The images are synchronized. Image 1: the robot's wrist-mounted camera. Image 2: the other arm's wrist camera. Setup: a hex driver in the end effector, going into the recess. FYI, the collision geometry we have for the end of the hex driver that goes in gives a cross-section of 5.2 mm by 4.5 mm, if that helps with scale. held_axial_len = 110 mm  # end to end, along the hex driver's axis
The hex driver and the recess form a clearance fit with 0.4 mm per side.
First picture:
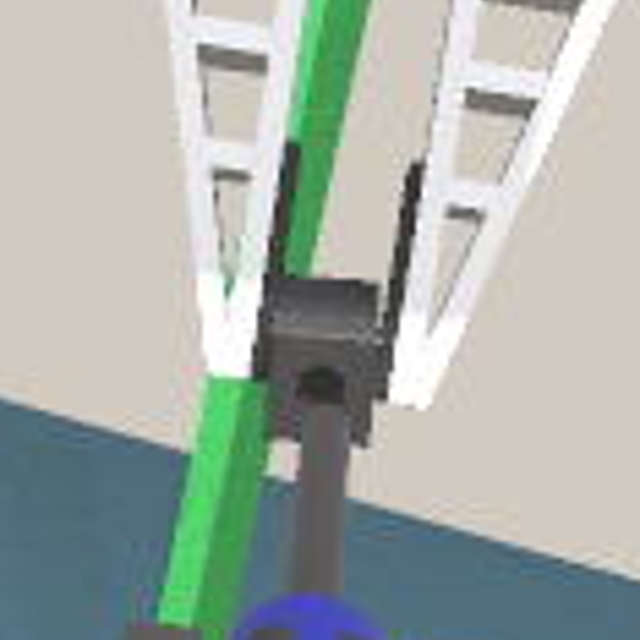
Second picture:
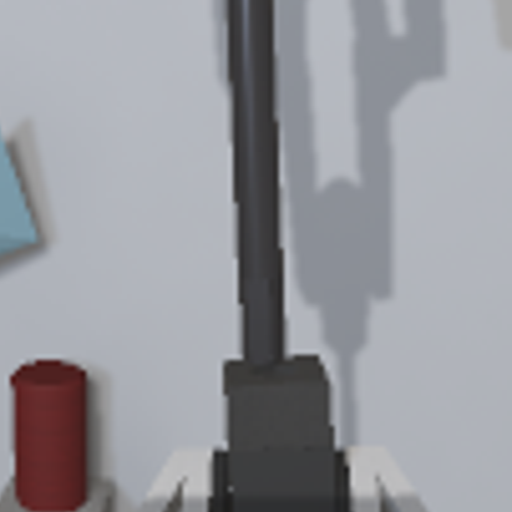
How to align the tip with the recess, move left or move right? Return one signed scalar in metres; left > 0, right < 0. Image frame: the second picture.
-0.001
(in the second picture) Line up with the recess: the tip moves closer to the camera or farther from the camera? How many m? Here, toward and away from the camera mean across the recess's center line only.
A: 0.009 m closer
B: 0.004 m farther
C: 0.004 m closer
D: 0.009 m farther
C
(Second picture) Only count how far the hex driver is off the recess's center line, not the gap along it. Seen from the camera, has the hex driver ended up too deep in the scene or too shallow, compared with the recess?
Too deep
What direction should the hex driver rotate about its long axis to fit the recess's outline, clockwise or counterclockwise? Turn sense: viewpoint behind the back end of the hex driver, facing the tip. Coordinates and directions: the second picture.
Clockwise
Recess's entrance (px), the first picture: (320,390)
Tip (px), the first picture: (326,423)
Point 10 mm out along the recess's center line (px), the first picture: (317,419)
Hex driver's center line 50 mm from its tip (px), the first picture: (312,603)
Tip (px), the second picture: (264,361)
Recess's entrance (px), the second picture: (274,370)
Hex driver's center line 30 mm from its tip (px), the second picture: (253,98)
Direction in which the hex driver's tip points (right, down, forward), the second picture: [0.04, 0.99, 0.15]
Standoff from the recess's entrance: 0.000 m
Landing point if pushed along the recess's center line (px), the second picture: (264,362)
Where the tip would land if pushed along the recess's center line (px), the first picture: (326,423)
